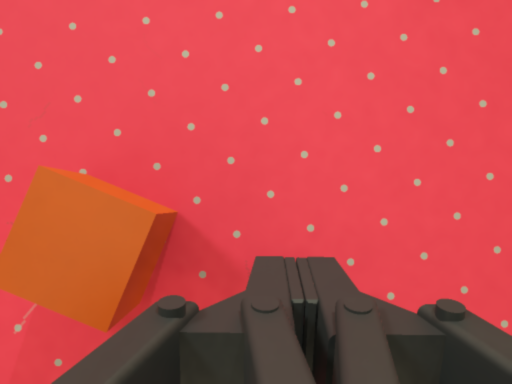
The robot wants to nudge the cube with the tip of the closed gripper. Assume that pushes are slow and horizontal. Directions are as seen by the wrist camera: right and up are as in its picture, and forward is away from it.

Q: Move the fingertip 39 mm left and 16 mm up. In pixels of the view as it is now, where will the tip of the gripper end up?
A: [122, 225]

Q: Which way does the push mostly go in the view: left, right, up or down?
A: left

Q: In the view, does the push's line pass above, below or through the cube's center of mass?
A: Above it

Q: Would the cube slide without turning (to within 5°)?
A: No
